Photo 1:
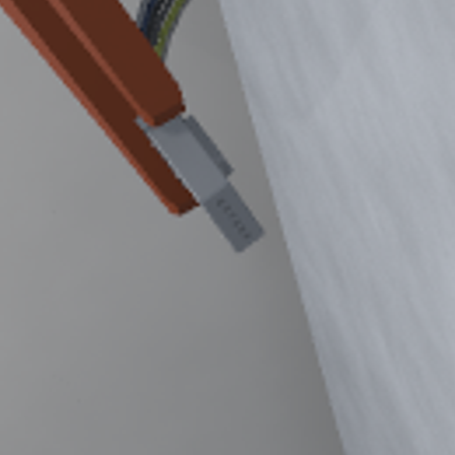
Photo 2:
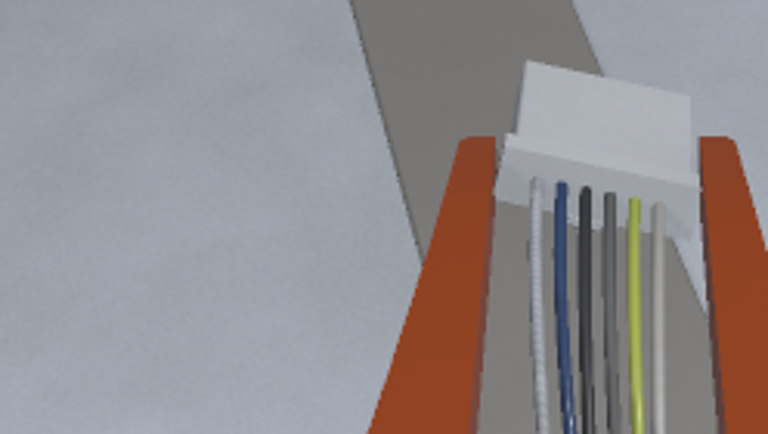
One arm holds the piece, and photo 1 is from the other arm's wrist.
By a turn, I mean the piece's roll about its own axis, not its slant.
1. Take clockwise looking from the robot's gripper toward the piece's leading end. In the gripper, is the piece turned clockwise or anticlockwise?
Clockwise
